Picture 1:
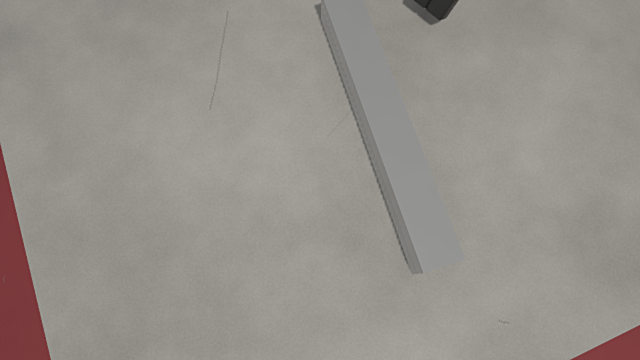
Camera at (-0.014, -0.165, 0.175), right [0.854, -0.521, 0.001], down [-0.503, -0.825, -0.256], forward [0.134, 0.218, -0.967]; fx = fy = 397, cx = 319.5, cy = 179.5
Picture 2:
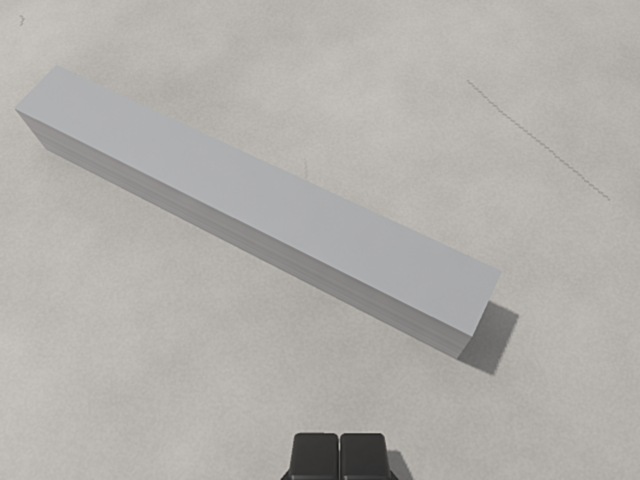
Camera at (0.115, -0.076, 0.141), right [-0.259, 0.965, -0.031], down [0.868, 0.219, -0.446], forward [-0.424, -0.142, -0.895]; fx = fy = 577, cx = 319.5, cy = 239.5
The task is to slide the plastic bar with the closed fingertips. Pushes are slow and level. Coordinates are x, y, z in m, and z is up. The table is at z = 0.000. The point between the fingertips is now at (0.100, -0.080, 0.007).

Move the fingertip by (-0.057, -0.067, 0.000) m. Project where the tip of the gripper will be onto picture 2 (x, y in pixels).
(155, 175)

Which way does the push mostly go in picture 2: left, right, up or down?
up

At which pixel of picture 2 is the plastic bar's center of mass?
(242, 201)

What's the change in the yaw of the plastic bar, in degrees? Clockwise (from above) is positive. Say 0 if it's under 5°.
7
